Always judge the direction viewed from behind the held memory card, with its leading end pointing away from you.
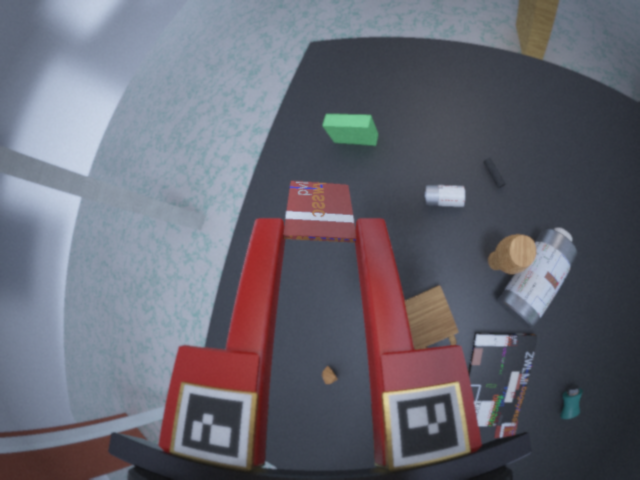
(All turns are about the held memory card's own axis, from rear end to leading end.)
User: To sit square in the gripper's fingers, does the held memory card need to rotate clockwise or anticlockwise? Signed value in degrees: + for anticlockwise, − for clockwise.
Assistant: 5
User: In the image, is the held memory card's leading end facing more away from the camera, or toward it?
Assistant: away
